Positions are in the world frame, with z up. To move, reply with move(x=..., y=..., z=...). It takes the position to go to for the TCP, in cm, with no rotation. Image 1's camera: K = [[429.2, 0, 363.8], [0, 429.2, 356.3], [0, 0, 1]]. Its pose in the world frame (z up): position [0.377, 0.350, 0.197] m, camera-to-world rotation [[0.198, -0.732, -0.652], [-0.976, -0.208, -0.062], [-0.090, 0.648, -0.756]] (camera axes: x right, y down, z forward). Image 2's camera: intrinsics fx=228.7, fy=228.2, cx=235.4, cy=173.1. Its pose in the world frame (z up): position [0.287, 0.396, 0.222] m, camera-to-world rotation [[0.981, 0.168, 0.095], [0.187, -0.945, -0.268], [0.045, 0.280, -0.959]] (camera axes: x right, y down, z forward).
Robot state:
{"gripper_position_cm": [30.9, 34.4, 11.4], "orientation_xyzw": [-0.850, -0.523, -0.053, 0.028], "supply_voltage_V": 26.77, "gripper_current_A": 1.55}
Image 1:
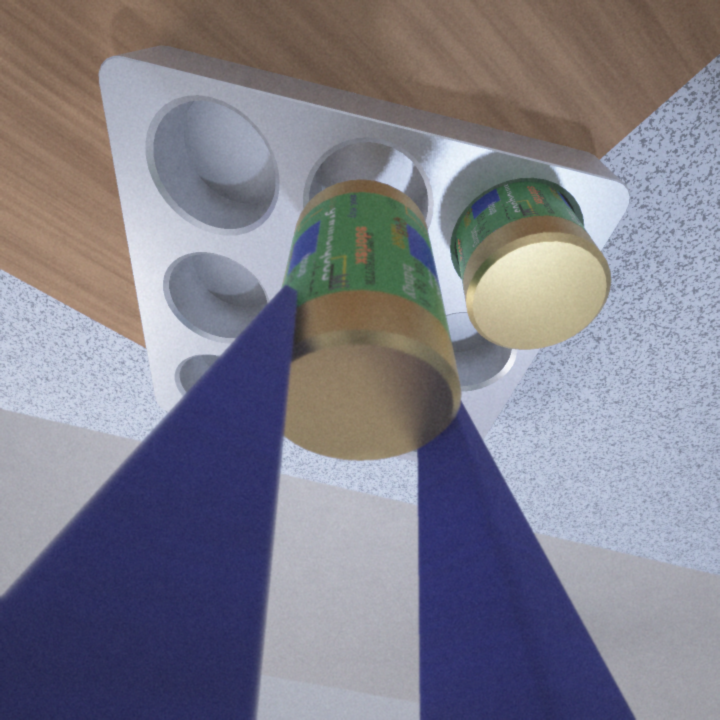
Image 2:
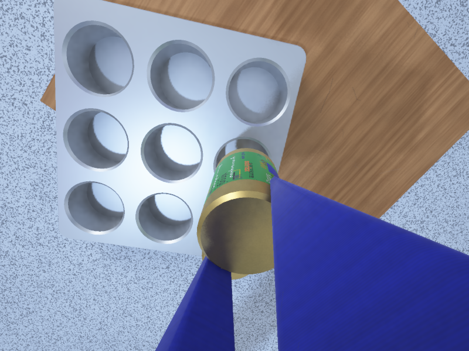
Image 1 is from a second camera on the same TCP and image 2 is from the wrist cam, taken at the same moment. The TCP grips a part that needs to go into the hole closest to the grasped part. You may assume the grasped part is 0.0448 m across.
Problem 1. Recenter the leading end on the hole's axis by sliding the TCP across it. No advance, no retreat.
move(x=30.9, y=34.4, z=11.4)
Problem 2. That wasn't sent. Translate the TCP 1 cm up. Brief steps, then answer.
Now at [30.9, 34.4, 11.4]
Move by [0.0, 0.0, 1.0]
x: 30.9 + 0.0 = 30.9
y: 34.4 + 0.0 = 34.4
z: 11.4 + 1.0 = 12.4
Final answer: move(x=30.9, y=34.4, z=12.4)
